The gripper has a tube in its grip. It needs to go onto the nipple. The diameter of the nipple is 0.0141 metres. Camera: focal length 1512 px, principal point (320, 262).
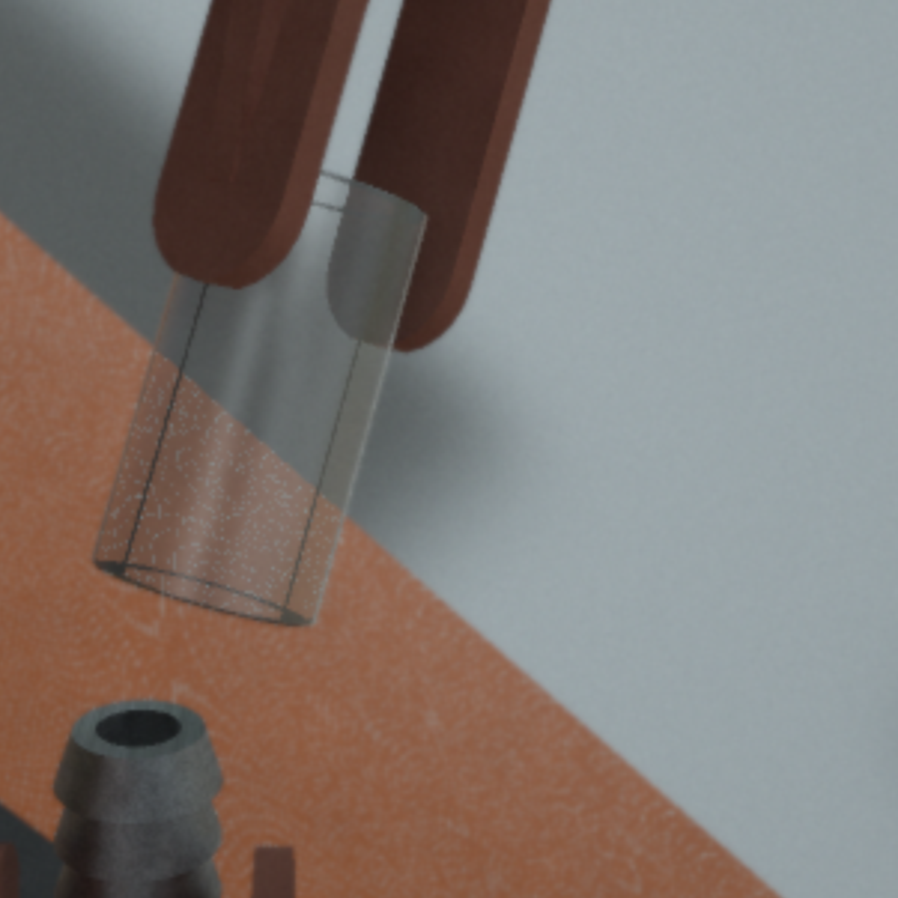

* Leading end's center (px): (202, 592)
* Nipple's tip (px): (138, 727)
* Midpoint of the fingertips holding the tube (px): (298, 315)
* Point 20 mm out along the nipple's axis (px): (139, 493)
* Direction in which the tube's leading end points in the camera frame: [-0.27, 0.96, -0.11]
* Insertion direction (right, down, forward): [-0.02, 0.99, 0.14]
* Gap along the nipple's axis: 10 mm
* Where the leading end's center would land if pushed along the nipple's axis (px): (202, 702)
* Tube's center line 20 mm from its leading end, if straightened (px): (204, 362)

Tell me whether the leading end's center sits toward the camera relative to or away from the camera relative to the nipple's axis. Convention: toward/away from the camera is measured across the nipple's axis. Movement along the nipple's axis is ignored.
Away

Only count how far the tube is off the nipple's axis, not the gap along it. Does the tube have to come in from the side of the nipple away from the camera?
Yes

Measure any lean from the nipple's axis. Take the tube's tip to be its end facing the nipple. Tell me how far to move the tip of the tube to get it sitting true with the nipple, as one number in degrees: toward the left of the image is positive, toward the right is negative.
-16°

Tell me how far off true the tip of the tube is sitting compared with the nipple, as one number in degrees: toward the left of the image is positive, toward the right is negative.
16°

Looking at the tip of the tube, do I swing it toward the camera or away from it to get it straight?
Away
